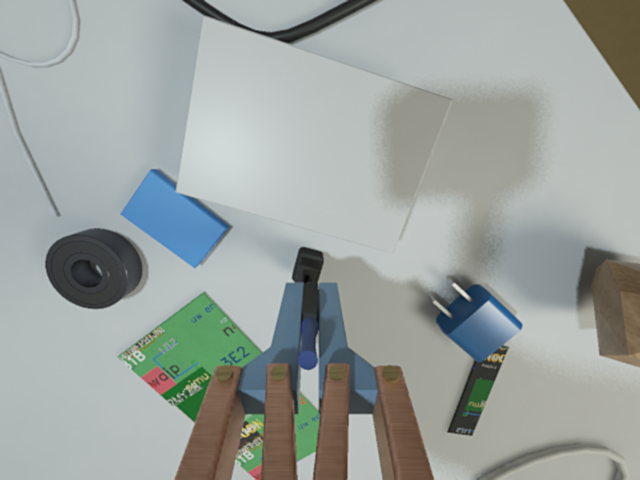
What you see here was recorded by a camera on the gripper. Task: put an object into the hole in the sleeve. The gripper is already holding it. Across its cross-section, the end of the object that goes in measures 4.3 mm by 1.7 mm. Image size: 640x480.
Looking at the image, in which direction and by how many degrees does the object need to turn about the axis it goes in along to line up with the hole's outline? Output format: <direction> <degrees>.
clockwise 15
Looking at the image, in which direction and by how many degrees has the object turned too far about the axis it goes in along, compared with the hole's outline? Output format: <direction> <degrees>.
counterclockwise 15
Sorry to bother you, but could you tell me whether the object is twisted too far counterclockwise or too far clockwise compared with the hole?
Counterclockwise
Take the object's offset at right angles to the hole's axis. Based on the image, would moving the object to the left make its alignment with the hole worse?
No
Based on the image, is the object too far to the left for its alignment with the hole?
No
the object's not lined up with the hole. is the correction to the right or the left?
to the left
